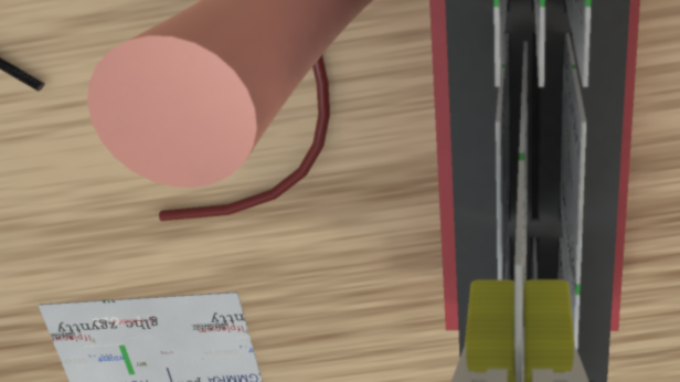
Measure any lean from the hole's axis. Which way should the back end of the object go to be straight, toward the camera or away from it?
Toward the camera, by 2°.
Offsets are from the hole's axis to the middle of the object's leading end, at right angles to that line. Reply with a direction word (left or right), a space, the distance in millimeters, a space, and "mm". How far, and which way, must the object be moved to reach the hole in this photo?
right 2.7 mm
